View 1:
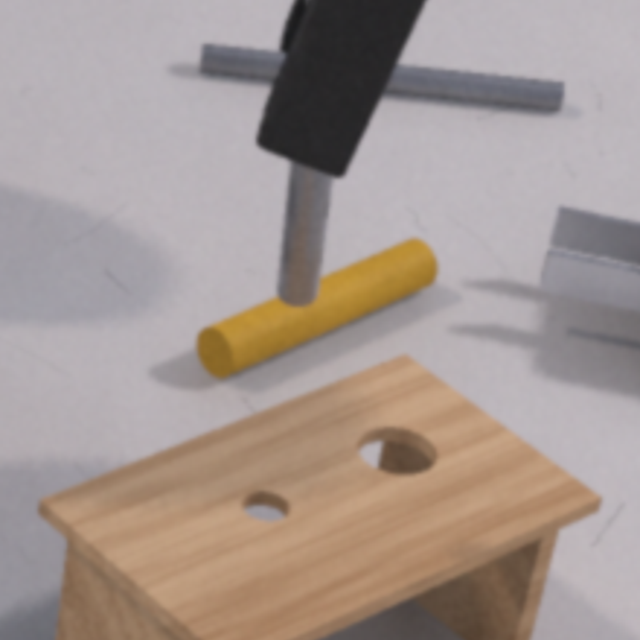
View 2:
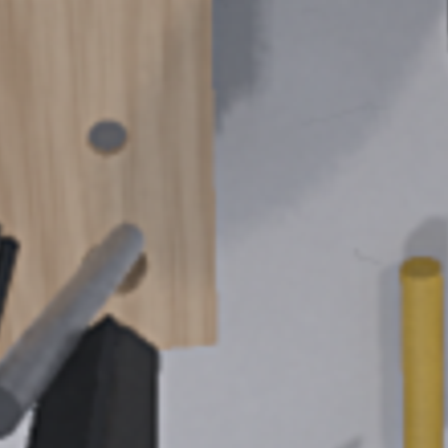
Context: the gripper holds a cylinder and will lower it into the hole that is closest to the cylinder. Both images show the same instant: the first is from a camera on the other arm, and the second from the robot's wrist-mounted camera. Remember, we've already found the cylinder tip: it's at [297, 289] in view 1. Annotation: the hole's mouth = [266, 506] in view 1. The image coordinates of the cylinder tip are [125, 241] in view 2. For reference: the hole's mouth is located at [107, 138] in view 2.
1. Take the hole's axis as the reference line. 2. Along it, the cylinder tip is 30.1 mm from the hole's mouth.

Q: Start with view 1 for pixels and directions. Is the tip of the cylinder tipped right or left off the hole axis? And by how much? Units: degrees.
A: 1.9° right
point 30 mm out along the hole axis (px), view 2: [120, 243]
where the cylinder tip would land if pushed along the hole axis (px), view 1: [260, 503]
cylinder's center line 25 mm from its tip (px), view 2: [83, 296]
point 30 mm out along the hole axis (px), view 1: [303, 292]
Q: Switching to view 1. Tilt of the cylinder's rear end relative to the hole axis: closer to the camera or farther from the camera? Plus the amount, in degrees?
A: 21.3° closer
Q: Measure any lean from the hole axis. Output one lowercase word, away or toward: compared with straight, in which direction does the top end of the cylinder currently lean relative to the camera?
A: toward
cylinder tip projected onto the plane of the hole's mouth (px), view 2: [112, 136]
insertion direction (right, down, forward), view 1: [-0.08, 0.74, 0.66]
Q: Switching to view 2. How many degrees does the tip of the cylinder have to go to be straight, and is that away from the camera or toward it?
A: 17.8°, toward the camera
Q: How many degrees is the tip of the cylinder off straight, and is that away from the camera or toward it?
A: 17.8°, away from the camera
